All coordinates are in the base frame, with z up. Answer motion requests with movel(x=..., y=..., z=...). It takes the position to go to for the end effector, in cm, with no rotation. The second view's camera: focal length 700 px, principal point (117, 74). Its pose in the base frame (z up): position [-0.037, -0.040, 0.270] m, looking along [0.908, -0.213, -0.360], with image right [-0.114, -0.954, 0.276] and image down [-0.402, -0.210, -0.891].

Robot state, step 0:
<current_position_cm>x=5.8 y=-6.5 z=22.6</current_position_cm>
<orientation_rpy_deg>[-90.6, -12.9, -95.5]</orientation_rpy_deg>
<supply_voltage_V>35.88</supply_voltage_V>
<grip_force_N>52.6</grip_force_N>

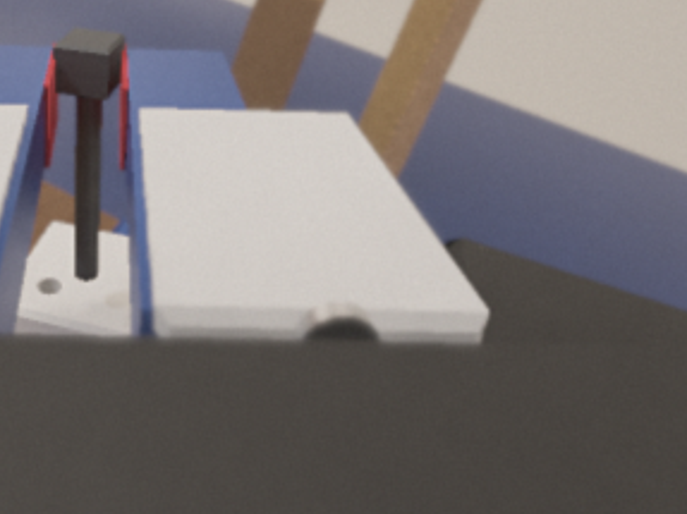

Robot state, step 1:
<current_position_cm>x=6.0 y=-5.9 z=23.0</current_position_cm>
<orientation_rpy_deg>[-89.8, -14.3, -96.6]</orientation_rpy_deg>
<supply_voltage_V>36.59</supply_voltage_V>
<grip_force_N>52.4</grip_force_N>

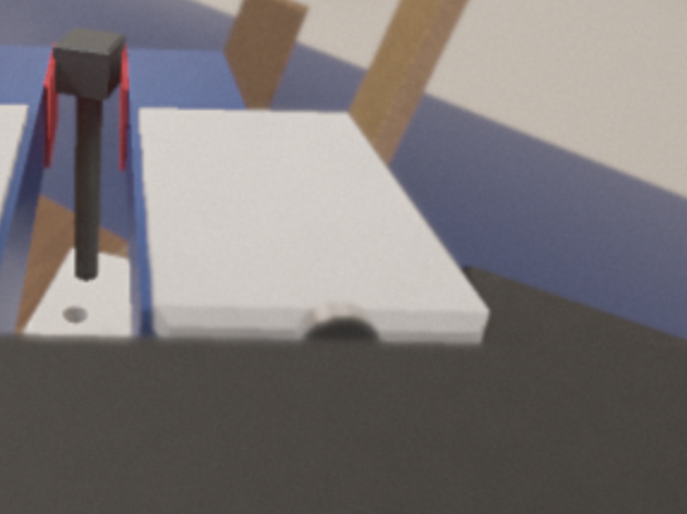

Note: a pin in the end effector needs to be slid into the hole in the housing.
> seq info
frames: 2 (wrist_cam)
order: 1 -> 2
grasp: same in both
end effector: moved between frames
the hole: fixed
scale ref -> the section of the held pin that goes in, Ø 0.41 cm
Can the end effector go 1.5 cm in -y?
movel(x=6.0, y=-7.4, z=23.0)
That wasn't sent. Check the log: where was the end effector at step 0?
x=5.8 y=-6.5 z=22.6
